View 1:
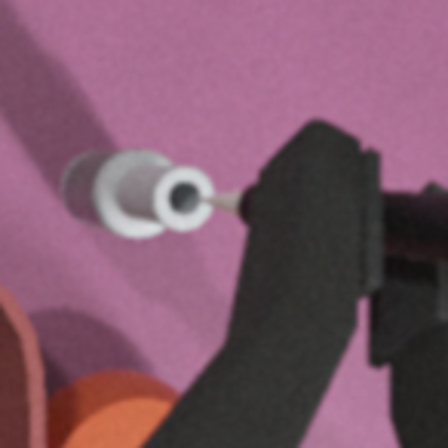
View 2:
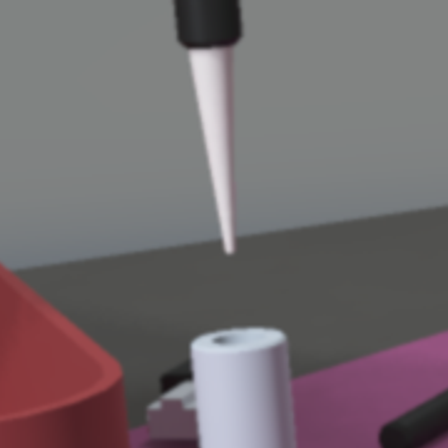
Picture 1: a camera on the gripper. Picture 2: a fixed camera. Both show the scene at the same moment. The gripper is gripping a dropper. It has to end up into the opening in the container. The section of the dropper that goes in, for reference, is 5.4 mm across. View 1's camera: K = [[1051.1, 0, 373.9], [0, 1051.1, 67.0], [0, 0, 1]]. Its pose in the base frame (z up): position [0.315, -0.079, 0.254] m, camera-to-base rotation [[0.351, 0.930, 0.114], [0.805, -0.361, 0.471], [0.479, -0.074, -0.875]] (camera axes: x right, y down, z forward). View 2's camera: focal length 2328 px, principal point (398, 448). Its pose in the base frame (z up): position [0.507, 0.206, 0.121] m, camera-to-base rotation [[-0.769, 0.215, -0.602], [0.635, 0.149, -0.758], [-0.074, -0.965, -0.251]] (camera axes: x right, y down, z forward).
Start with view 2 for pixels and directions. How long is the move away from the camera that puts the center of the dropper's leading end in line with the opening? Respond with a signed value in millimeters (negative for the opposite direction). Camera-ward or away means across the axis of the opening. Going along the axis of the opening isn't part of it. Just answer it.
0.0
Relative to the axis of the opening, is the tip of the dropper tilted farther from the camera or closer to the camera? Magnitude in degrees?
0°
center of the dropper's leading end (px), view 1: (204, 200)
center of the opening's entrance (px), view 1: (184, 198)
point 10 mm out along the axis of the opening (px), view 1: (202, 200)
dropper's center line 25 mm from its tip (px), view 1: (258, 206)
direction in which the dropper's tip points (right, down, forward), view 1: [-0.48, 0.07, 0.87]
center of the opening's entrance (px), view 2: (238, 338)
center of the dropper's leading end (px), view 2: (230, 251)
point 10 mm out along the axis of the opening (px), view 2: (231, 257)
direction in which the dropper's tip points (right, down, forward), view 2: [0.08, 0.96, 0.26]
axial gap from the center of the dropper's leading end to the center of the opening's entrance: 10.8 mm
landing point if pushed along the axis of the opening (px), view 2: (238, 338)
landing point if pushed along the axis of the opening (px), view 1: (184, 198)
